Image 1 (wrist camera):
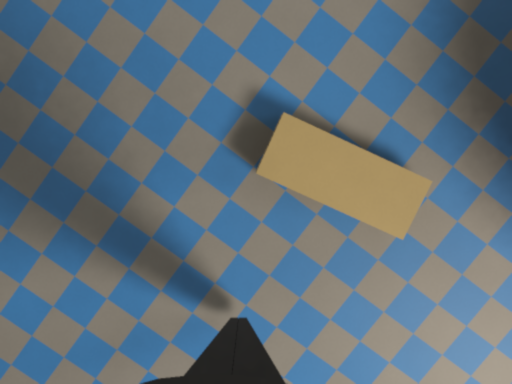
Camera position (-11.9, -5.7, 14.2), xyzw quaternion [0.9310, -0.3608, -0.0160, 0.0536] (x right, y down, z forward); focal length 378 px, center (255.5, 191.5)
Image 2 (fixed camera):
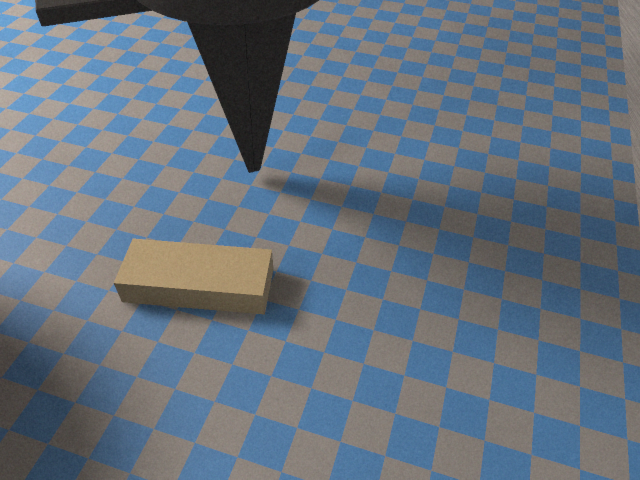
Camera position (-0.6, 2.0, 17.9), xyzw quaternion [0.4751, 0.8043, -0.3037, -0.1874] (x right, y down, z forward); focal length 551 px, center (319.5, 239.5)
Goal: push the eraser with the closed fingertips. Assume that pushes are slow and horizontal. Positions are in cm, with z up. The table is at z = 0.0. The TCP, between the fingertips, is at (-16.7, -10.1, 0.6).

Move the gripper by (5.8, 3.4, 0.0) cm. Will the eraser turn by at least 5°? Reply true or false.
true

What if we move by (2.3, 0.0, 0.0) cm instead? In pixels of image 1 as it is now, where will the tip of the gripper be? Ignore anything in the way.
(284, 282)

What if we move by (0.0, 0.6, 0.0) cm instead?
(228, 312)
